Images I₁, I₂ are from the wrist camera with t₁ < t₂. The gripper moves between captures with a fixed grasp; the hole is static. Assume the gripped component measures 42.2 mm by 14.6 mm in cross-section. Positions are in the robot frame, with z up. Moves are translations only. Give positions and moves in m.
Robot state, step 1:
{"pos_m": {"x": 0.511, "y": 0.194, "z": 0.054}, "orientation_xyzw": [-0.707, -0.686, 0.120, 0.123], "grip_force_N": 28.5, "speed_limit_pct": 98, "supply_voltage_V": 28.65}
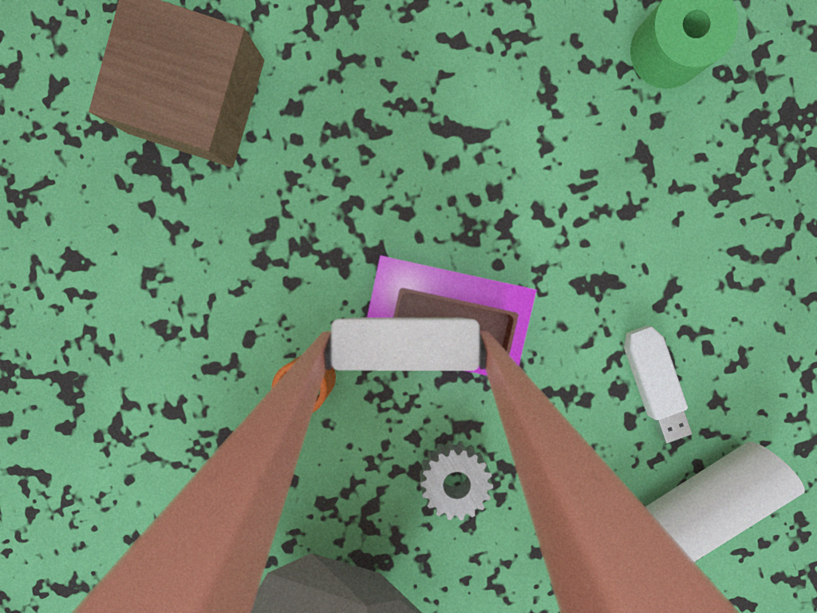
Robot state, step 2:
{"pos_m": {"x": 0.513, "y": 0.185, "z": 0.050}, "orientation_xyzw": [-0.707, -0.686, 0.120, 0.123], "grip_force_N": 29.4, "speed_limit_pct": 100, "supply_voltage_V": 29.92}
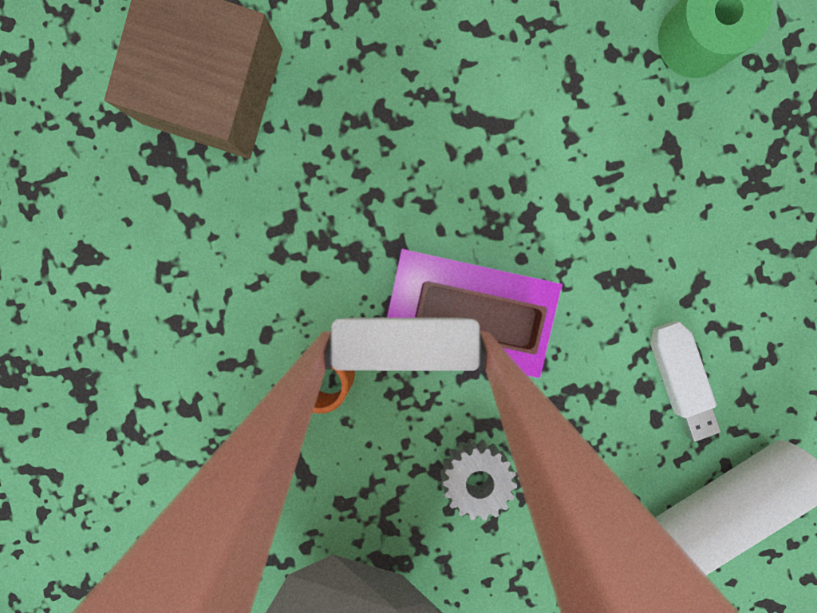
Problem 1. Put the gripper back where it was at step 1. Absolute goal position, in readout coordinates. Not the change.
{"x": 0.511, "y": 0.194, "z": 0.054}
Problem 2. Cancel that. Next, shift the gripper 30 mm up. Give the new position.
{"x": 0.513, "y": 0.185, "z": 0.080}
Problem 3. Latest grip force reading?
29.4 N
